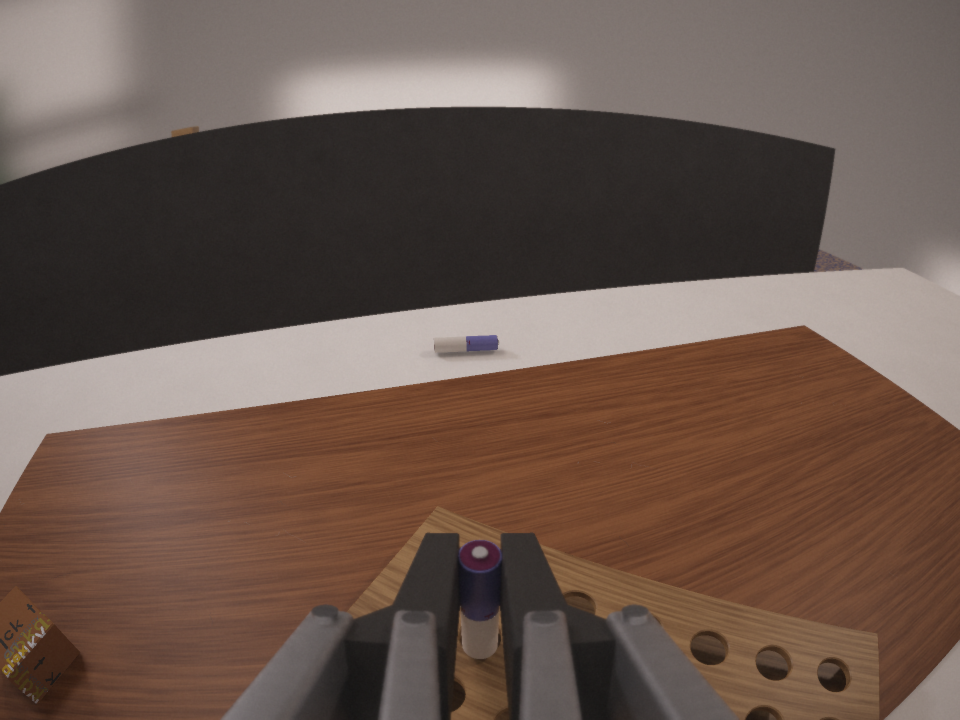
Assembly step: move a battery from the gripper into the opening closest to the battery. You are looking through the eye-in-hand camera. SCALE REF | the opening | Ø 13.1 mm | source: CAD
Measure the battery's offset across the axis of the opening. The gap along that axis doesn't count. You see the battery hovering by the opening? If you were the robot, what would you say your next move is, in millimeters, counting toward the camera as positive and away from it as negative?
-4.7 mm
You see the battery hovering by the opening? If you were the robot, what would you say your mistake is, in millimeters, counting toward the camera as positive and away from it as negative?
+4.7 mm
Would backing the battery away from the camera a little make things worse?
No
